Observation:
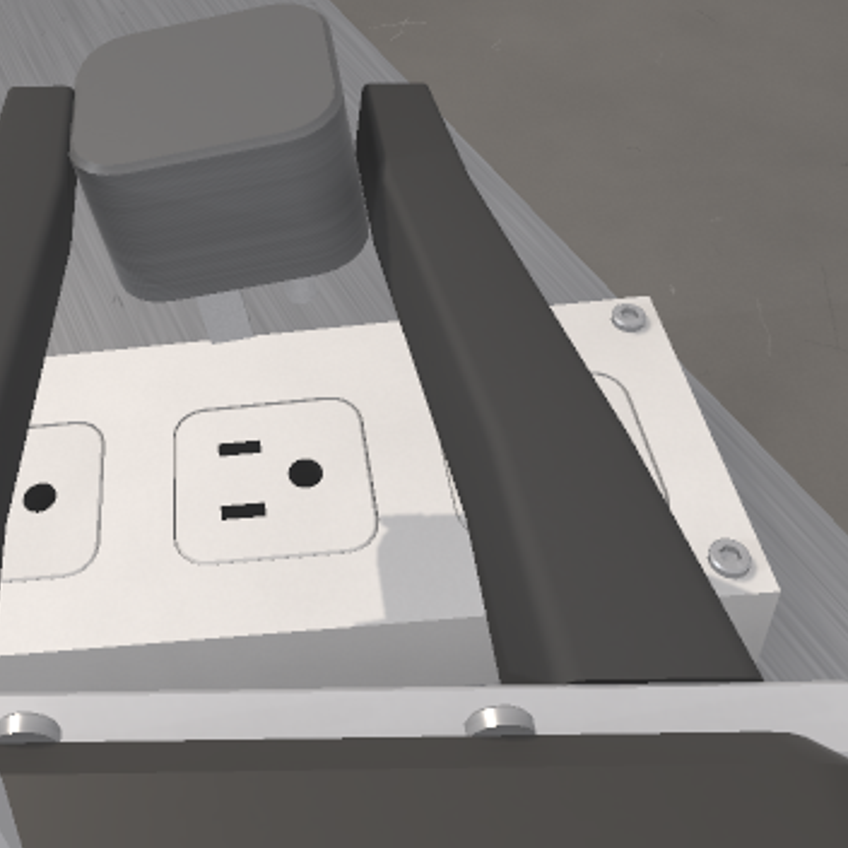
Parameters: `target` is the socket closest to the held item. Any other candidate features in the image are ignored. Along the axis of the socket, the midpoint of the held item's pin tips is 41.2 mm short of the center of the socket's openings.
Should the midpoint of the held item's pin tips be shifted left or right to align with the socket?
left
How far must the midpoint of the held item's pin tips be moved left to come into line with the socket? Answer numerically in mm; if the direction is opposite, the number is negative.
2.9
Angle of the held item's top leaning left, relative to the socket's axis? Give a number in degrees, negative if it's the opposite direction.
6
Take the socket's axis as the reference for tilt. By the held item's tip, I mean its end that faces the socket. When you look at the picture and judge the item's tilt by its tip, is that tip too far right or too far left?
The tip is too far right.
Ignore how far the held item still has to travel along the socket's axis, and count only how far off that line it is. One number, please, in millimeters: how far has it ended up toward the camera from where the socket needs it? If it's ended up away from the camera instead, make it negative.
-1.5 mm
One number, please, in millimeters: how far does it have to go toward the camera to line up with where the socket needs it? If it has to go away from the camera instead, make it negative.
+1.5 mm
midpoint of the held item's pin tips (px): (264, 300)
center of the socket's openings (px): (271, 476)
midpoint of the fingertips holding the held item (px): (217, 121)
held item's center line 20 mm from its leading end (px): (236, 204)
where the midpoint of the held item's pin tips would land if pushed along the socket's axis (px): (286, 466)
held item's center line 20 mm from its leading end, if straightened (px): (251, 201)
